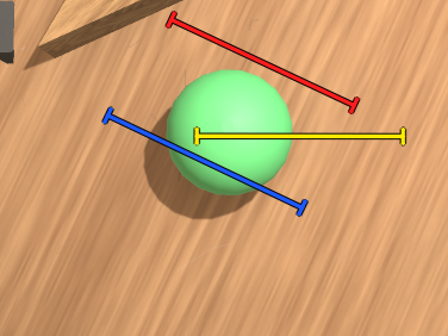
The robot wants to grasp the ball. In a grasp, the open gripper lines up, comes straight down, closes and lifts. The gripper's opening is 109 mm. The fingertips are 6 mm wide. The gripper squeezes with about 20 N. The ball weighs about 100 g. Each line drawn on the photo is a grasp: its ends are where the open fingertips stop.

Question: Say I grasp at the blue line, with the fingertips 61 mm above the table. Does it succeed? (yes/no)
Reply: no
